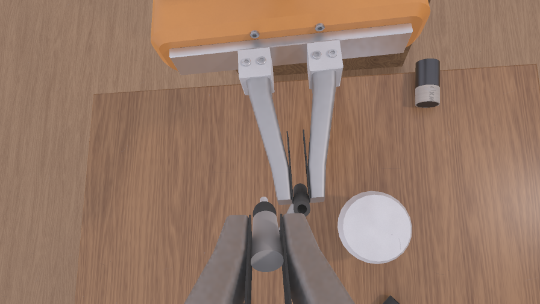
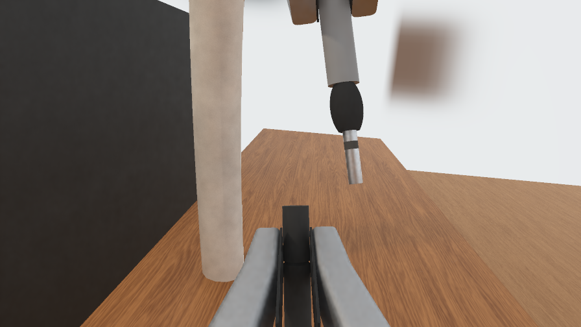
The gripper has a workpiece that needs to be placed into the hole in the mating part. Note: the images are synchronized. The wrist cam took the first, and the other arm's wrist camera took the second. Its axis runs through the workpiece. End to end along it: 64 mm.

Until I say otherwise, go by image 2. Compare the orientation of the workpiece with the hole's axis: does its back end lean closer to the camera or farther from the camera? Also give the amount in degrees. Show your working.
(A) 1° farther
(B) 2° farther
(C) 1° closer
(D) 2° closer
If it were straight, the workpiece would be seen about 91° from end-on
It's seen about 89° from end-on
Its back end leans 91 - 89 = 2° closer to the camera, so its leading end points farther from the camera
Answer: D
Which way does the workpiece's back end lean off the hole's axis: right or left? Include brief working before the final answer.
Leading end at (355, 183)
30 mm back along its center line: (342, 72)
If it were straight, that would be at (352, 73)
The difference has a component of 10.2 px left
At about 3.73 px/mm, that's 10.2 / 3.73 = 2.7 mm
Its back end leans asin(2.7 / 30) = 5° that way, so its leading end points right
Answer: Left
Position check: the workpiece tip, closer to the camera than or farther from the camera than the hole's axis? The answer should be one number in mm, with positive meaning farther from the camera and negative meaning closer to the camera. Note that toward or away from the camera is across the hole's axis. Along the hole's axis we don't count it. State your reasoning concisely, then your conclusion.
Image 2: leading end at (355, 183), hole at (295, 205)
Image 1: leading end at (263, 200), hole at (302, 209)
Let g be the gap along the axis, d the offset away from image 2's camera, and s the offset to the right in image 2
s ≈ 16.6 mm
In image 2 it looks 5.5 mm out along the axis: 1.0 g + 0.03 d = 5.5
In image 1 it looks -5.0 mm out along the axis: 0.3 g + 0.95 d - 0.08 s = -5.0
Solving: g = 5.7 mm, d = -5.7 mm
Answer: -5.7
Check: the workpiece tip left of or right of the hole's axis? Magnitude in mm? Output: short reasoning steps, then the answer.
Leading end at (355, 183), hole at (295, 205)
Gap along the axis ≈ 5.7 mm
Pushed straight in, it lands at (356, 205)
Its miss has a component of 61.0 px right
Scale that way ≈ 3.67 px/mm
Offset = 61.0 / 3.67 = 16.6 mm
Answer: Right, 16.6 mm
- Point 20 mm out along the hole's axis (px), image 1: (303, 224)
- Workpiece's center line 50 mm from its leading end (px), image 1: (266, 241)
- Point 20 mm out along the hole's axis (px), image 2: (294, 135)
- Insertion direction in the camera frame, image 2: [0.02, 1.00, -0.07]
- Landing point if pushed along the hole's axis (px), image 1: (264, 197)
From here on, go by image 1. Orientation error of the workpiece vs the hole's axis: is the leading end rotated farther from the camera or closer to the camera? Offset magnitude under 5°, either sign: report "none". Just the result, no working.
none
